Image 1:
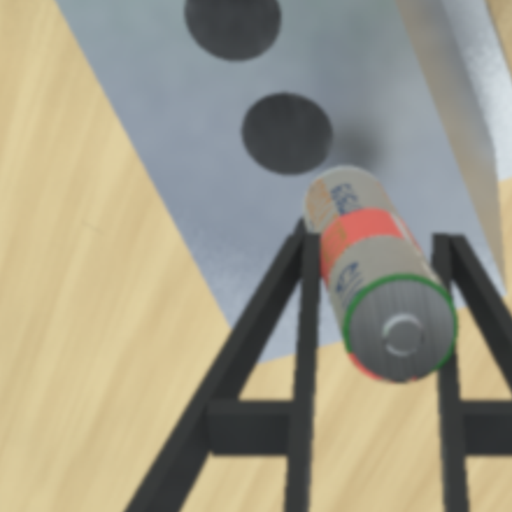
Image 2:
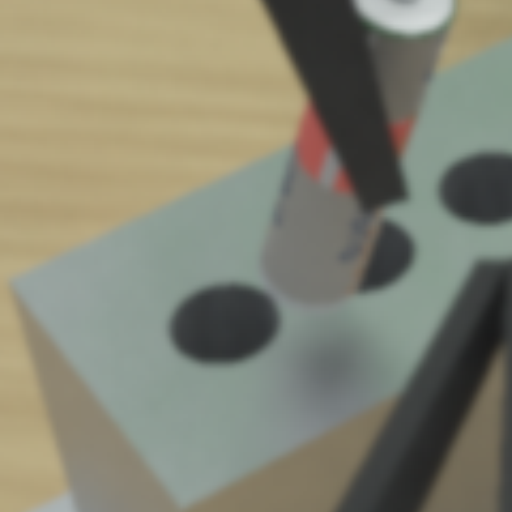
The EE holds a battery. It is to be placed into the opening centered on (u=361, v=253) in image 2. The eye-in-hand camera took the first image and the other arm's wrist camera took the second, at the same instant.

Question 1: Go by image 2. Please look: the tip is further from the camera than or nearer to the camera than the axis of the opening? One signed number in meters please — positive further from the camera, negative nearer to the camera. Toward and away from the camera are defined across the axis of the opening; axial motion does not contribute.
-0.0082

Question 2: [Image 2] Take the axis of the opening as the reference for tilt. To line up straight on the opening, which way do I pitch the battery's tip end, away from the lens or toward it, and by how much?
Toward the lens, 10.0°

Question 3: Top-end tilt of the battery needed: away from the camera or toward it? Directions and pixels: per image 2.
The top end needs tilting 10.0° away from the camera.

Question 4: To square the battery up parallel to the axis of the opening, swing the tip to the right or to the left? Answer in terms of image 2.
Right

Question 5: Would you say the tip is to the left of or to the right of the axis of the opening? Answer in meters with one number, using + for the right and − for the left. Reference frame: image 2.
-0.0058

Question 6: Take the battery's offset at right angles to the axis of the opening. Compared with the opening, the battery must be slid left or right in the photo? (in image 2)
Right

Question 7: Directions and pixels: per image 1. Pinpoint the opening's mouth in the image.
(287, 134)

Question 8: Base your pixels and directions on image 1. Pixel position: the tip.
(344, 206)

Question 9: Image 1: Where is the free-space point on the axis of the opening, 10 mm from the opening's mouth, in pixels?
(277, 172)

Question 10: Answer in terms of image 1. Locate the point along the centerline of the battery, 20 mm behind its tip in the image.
(365, 252)

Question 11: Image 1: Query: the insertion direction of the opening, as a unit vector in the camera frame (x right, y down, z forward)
[0.05, -0.52, 0.85]

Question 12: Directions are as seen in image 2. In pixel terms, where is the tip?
(307, 273)

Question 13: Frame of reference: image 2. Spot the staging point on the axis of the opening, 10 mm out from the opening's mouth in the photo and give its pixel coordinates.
(352, 187)

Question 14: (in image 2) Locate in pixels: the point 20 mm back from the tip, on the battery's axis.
(347, 155)

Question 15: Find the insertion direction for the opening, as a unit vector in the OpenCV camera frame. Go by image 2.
[0.02, 0.69, 0.72]

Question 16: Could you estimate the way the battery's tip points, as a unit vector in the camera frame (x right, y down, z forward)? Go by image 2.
[-0.28, 0.58, 0.77]

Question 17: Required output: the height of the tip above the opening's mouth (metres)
0.0066 m

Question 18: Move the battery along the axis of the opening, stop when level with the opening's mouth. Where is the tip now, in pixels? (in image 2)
(314, 316)

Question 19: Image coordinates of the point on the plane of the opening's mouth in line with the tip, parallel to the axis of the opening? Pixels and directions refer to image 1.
(348, 181)
